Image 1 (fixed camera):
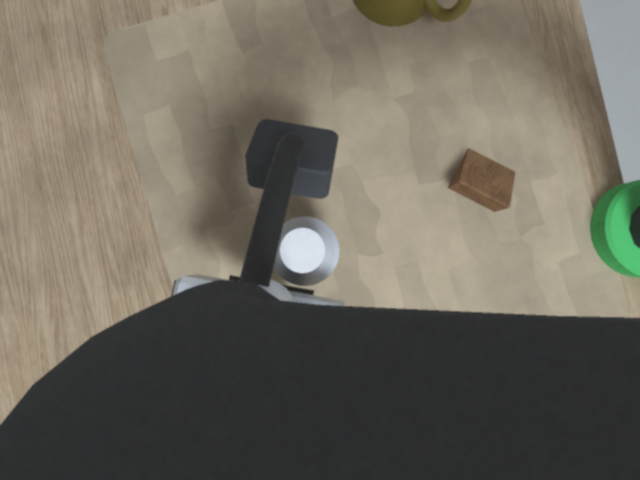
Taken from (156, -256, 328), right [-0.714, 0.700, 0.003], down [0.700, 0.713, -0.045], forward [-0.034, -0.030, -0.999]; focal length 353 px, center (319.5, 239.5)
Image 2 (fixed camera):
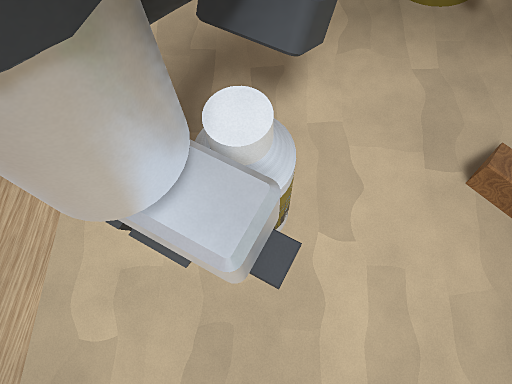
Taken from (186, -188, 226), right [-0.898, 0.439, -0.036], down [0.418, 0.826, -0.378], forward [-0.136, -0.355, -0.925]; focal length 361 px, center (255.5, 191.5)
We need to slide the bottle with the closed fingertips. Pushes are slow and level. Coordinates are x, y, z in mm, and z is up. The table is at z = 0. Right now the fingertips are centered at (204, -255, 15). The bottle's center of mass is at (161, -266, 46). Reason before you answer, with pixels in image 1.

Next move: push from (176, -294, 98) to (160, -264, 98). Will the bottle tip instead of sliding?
Center of mass: (306, 251)
Path: (257, 236) to (306, 251)
The push is 98 mm up, and the edge of the base is 25 mm past the center of mass.
Tipping takes table friction over about 0.3, and most tables have more.
Answer: Yes.
